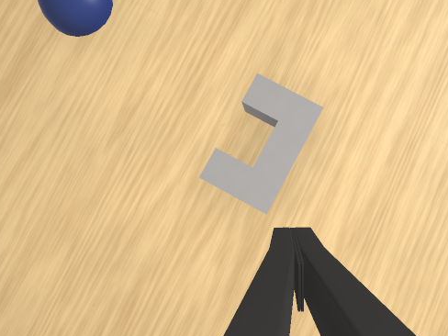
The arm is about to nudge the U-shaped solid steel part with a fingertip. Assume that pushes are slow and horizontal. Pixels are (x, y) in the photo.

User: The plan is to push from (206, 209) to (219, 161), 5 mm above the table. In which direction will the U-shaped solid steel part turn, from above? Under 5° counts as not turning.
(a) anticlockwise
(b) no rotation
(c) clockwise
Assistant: c
